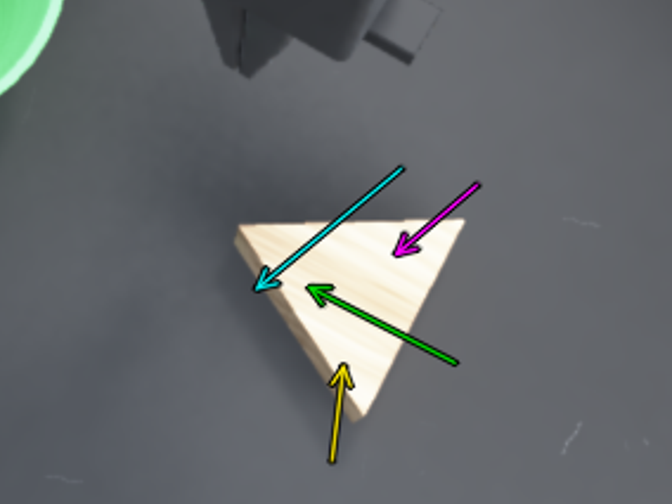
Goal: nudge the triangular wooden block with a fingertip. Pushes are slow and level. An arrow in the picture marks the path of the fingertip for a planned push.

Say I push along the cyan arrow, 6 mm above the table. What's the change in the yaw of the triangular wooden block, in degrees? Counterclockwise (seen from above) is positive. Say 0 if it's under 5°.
30
